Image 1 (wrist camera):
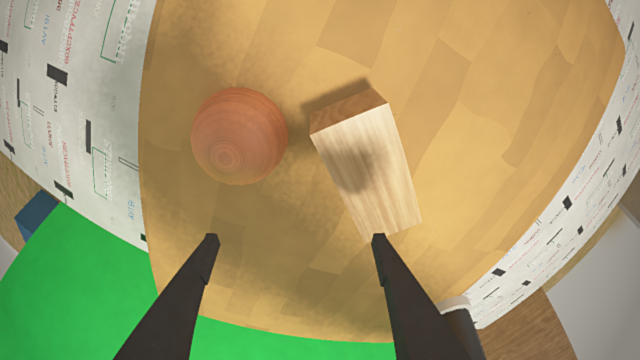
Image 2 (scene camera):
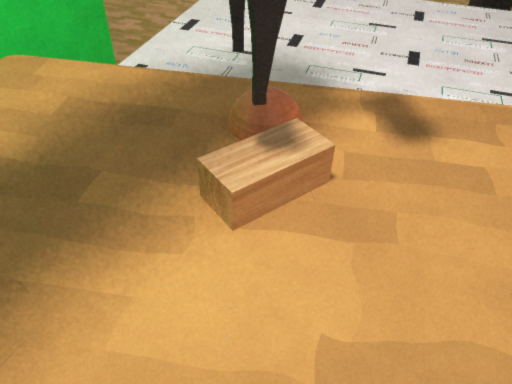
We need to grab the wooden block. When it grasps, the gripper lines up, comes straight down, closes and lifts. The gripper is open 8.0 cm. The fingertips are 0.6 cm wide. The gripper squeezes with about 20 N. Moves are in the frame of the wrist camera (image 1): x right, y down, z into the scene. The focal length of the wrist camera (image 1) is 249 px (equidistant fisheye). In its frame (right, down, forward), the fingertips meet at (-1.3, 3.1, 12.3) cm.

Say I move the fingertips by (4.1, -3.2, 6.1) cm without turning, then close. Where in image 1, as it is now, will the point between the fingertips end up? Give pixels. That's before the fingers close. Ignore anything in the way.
(357, 178)

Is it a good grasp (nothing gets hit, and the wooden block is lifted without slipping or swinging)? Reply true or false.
true
